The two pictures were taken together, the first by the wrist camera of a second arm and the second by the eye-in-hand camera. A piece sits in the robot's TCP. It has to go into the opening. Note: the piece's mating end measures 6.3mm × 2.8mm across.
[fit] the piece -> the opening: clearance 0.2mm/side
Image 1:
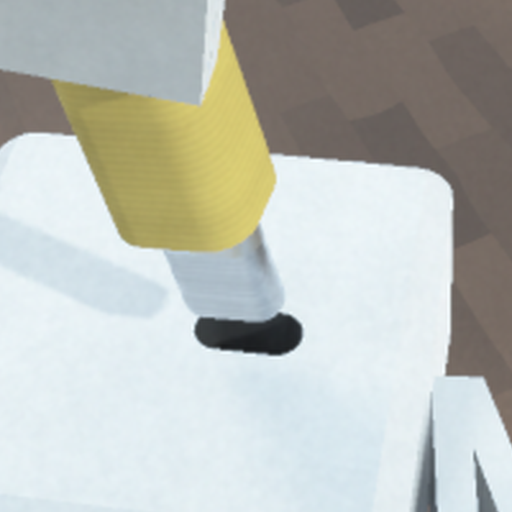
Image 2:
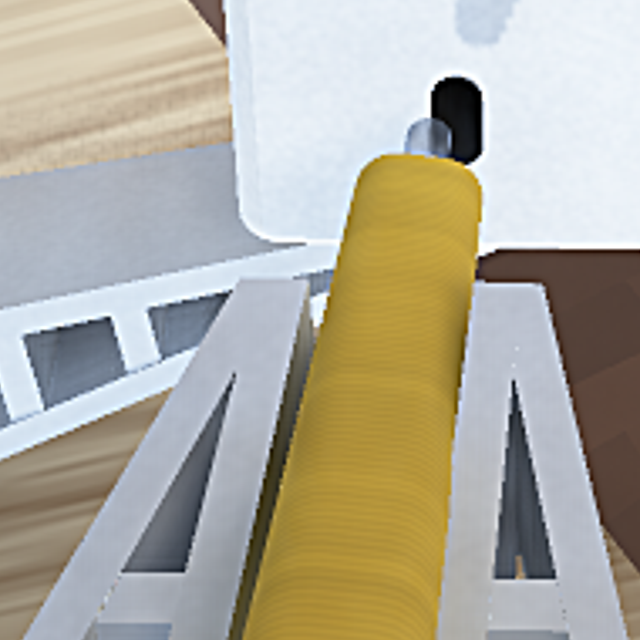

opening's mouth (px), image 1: (248, 330)
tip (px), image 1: (236, 301)
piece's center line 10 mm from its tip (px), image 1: (188, 178)
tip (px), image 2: (425, 164)
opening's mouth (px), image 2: (457, 121)
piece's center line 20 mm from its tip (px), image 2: (396, 327)
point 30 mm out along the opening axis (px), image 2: (395, 475)
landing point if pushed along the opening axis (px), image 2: (433, 119)
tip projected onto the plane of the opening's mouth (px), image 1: (242, 350)
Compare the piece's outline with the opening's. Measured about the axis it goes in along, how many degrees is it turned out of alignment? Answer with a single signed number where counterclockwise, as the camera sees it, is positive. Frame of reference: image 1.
-8.0 degrees
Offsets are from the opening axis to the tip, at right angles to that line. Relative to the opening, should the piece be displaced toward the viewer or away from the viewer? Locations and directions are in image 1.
Away from the viewer
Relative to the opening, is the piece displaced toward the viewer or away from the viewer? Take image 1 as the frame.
Toward the viewer
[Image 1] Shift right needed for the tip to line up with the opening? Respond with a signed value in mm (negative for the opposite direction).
1
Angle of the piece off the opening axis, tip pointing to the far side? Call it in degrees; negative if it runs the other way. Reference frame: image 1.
-6.0
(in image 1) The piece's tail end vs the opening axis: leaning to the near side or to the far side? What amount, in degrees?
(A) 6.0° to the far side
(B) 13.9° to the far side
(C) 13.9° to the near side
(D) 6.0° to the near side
A
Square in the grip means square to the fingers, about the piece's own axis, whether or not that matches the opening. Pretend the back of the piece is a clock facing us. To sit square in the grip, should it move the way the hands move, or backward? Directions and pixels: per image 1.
It should move backward, 7.8°.
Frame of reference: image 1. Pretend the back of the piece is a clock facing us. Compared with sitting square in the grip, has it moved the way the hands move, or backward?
It has moved the way the hands move, 7.8°.
